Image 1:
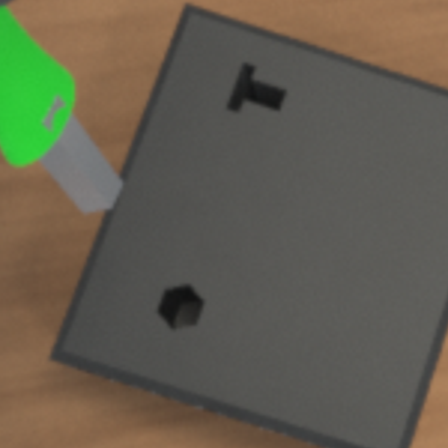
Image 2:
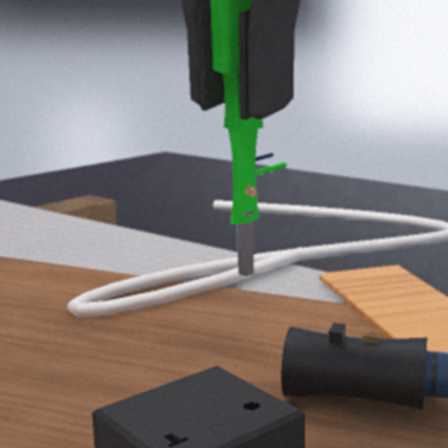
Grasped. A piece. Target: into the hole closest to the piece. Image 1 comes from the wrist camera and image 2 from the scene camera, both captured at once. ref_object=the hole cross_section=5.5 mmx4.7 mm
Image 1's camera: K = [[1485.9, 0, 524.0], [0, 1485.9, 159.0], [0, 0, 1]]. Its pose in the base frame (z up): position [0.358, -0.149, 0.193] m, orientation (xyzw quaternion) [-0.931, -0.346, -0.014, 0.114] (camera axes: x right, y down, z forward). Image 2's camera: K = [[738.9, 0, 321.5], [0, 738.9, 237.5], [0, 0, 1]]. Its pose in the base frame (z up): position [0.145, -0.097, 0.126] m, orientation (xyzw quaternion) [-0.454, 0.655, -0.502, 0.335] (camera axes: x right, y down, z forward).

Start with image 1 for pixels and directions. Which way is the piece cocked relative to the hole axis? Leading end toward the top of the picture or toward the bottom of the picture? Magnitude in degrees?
down, 10 deg

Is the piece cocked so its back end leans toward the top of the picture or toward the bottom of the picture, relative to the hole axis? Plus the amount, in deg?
up, 10 deg

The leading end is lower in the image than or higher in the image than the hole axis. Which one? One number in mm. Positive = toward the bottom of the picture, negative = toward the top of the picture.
-5.5

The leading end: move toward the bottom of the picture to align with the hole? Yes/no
yes

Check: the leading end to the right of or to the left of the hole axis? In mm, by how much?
left, 2.3 mm

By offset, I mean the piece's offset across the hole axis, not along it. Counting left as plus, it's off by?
2.3 mm
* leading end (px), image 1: [96, 189]
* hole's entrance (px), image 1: [180, 306]
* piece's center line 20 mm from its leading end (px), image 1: [20, 93]
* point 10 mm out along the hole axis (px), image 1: [169, 296]
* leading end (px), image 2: [246, 272]
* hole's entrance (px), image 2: [251, 406]
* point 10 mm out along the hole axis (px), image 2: [251, 374]
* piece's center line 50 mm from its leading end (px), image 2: [242, 87]
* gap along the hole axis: 42.7 mm
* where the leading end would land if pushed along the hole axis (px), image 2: [247, 416]
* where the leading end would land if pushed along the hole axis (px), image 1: [162, 258]
